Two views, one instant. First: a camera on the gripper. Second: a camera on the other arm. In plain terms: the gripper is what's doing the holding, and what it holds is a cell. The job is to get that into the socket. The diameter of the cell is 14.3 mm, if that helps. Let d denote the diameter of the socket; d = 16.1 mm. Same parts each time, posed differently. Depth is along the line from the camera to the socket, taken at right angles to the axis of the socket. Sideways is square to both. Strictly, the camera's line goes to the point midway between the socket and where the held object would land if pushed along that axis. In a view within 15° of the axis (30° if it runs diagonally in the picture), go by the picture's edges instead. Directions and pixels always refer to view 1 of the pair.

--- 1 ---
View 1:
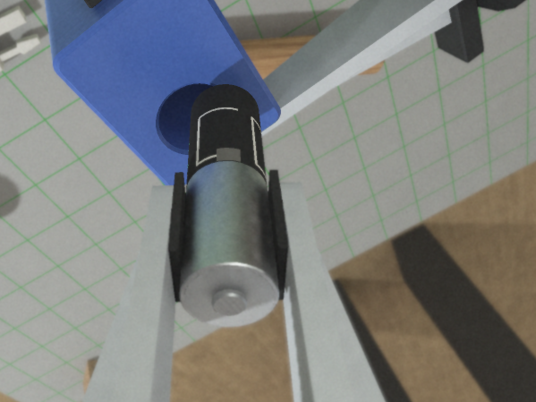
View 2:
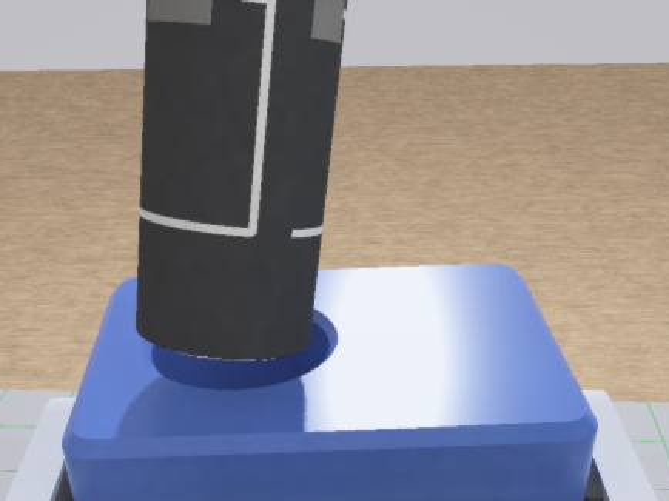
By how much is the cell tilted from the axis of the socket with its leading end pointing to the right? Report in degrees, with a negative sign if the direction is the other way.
14

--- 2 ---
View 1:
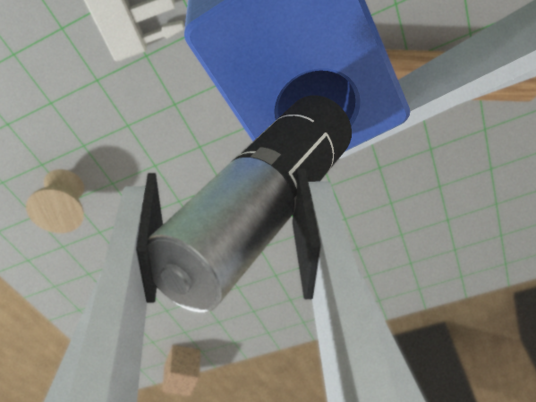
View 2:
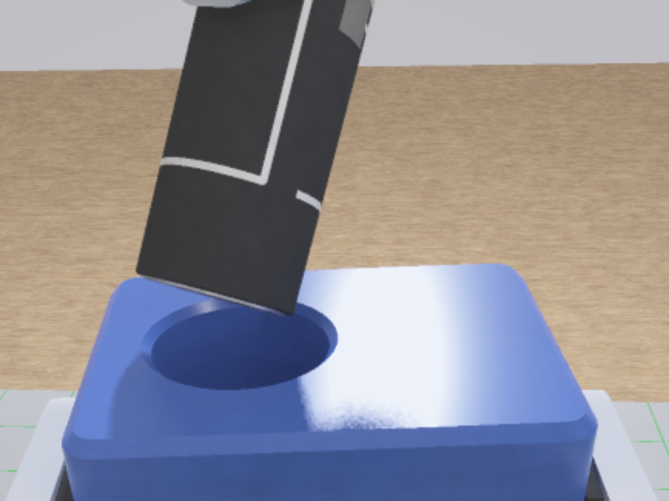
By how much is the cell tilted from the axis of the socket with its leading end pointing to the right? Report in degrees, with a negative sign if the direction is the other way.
30
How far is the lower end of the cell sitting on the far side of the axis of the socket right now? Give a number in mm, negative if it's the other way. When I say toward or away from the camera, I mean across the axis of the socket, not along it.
2.2

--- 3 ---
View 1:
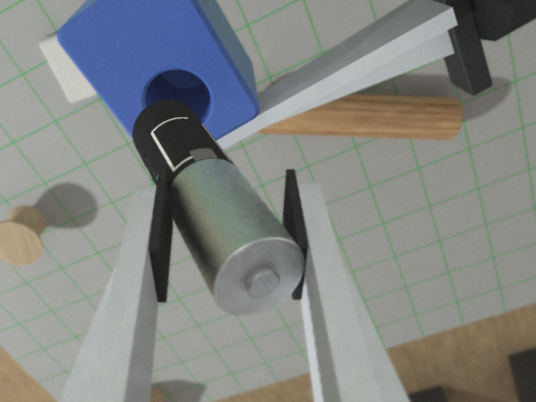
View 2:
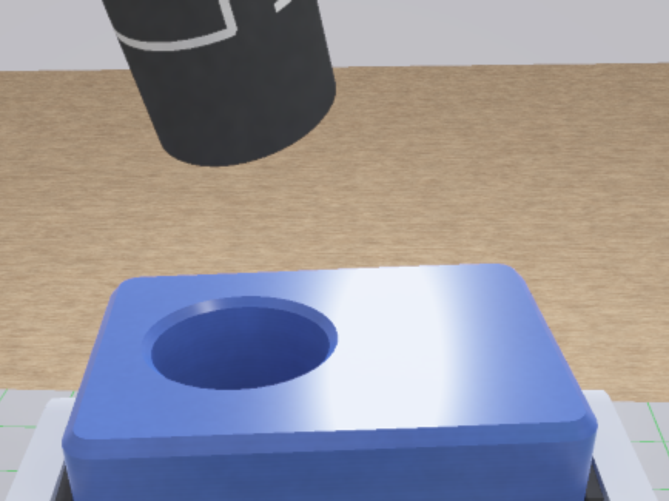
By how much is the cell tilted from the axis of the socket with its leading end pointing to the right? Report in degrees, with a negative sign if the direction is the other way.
-20
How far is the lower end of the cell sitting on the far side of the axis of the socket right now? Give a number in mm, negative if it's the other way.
-1.1

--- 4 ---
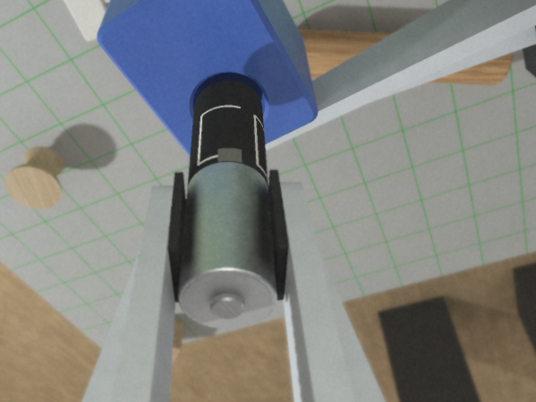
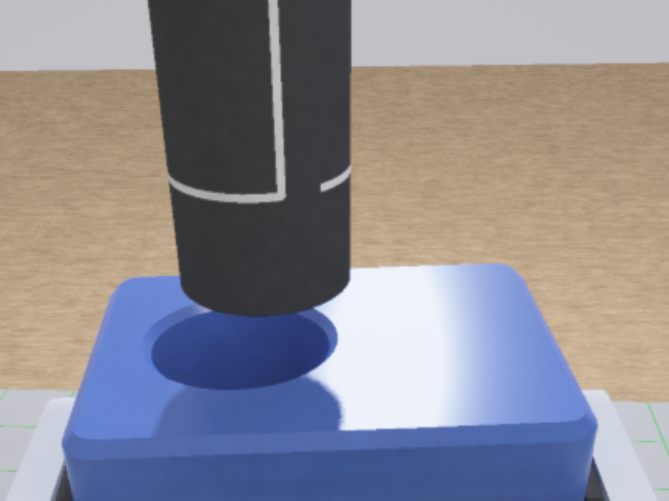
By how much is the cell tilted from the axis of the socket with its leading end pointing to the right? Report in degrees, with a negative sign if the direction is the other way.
0
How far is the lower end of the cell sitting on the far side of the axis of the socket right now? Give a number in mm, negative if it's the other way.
-3.0

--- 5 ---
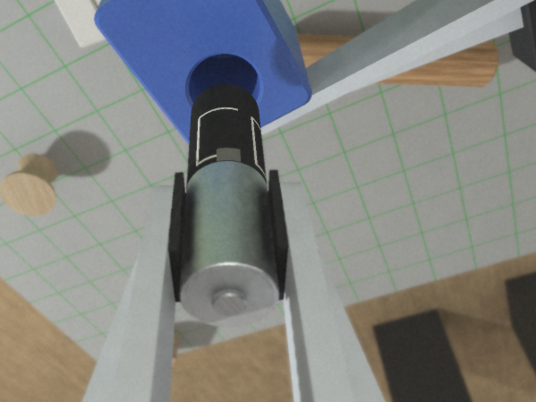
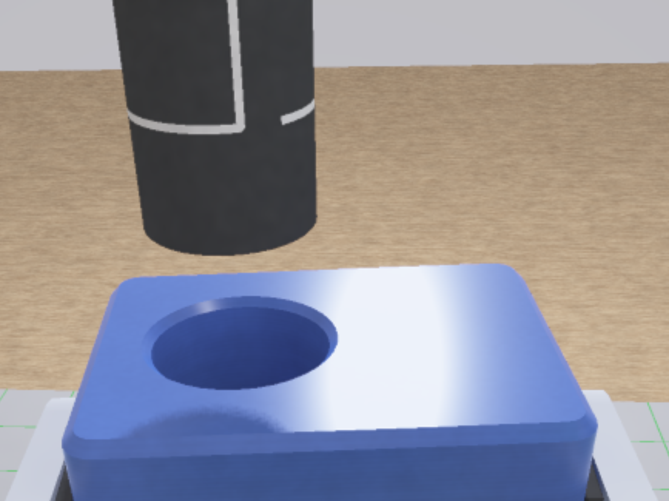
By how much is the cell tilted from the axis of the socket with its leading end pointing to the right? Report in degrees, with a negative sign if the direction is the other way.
0
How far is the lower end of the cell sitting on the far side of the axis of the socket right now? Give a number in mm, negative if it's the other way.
0.0

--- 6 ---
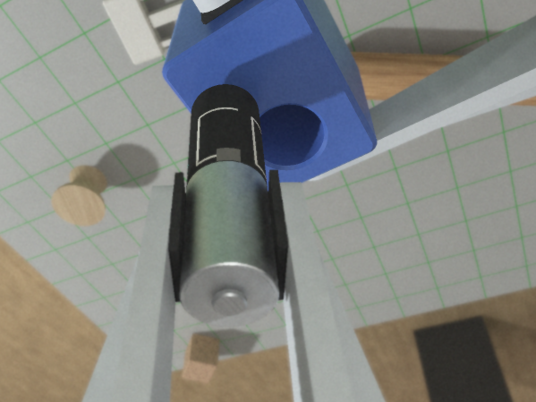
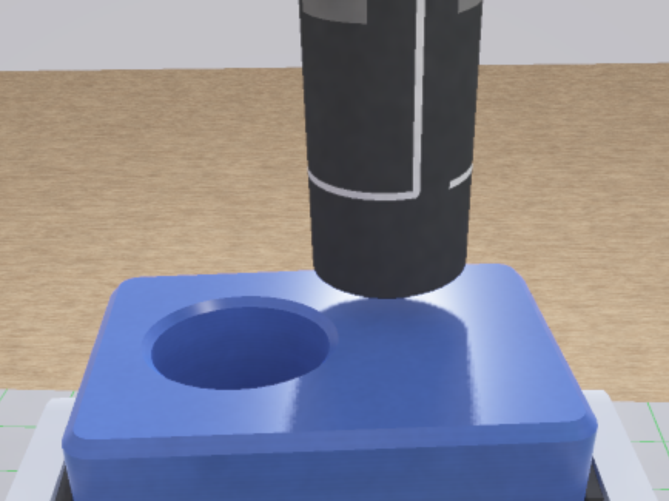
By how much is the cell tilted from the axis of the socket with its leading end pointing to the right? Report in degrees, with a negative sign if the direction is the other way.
-4
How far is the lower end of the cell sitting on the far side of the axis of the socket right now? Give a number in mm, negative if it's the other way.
-8.0
